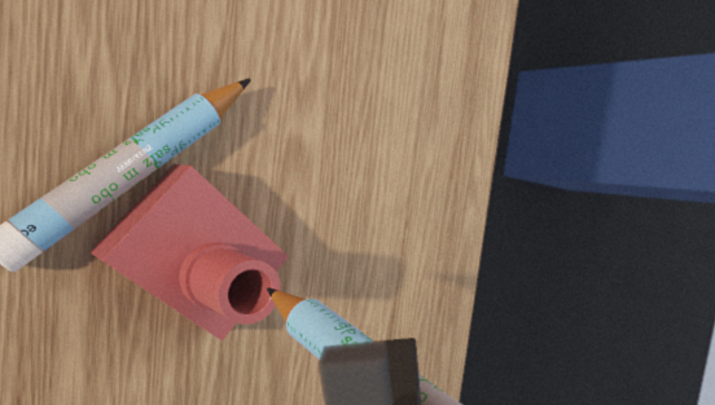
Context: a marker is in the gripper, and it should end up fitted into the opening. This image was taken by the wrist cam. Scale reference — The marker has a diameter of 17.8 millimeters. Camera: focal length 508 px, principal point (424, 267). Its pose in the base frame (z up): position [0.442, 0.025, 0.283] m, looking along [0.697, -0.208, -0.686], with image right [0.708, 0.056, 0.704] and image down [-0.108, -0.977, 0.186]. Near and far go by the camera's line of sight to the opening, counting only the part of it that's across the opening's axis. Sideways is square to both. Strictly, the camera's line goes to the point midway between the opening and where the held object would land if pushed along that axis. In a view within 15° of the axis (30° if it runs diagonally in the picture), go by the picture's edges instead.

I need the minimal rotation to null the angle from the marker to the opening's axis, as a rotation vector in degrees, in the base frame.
[-12, -2, 0]

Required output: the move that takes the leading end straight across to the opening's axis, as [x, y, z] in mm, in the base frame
[-0.9, -4.7, 0.0]

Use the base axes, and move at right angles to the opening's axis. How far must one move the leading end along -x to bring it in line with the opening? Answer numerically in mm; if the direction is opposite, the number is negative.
0.9

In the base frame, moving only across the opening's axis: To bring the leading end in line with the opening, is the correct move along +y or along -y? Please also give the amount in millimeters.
4.7 mm -y

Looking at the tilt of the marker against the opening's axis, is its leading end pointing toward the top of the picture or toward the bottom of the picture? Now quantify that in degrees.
9° up

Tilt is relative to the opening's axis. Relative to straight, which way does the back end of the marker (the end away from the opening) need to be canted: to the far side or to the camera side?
Camera side

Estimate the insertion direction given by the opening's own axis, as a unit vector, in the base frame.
[0.00, 0.00, -1.00]
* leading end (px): (268, 289)
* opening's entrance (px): (251, 292)
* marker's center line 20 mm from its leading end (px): (292, 308)
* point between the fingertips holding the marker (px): (397, 387)
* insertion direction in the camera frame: [-0.70, -0.19, 0.69]
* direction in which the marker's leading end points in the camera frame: [-0.70, -0.38, 0.60]
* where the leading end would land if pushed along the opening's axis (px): (252, 282)
